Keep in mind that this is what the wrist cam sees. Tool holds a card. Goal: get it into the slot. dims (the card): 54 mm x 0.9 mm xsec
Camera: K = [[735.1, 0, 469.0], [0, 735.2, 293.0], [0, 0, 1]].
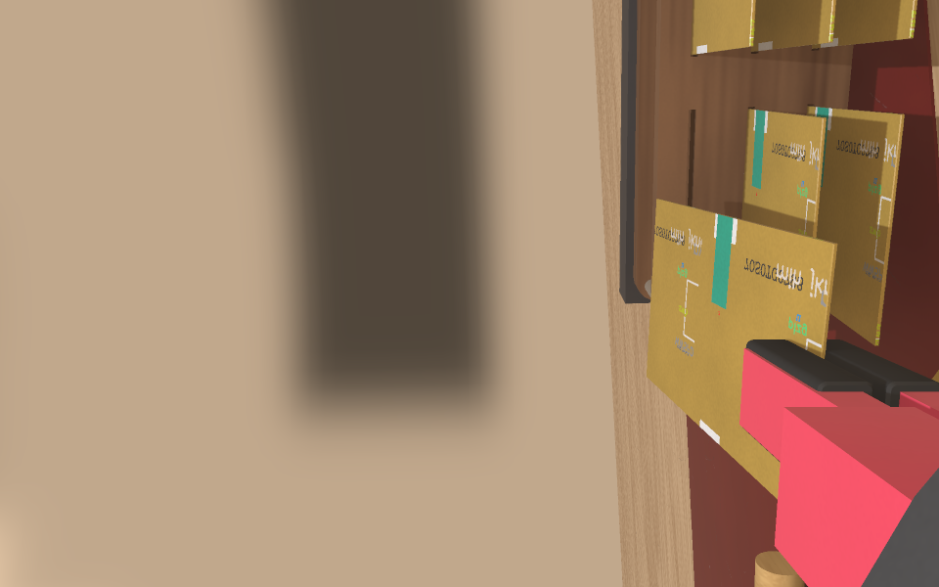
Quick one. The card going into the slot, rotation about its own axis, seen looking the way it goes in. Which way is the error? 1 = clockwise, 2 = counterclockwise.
1

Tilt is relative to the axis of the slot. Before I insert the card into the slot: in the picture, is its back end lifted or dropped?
Lifted

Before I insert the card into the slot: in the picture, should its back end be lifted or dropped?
Dropped

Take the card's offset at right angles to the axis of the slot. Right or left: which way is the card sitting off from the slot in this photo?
left

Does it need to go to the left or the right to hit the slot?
right

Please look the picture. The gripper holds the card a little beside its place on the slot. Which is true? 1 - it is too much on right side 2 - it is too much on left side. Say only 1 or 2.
2

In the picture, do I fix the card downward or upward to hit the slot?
Fix it upward in the picture.

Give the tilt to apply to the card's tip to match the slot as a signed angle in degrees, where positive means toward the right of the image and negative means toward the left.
+9.7°

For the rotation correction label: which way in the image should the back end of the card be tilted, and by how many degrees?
Left, 9.7°

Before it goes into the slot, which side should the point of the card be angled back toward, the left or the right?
It should be angled back toward the right.
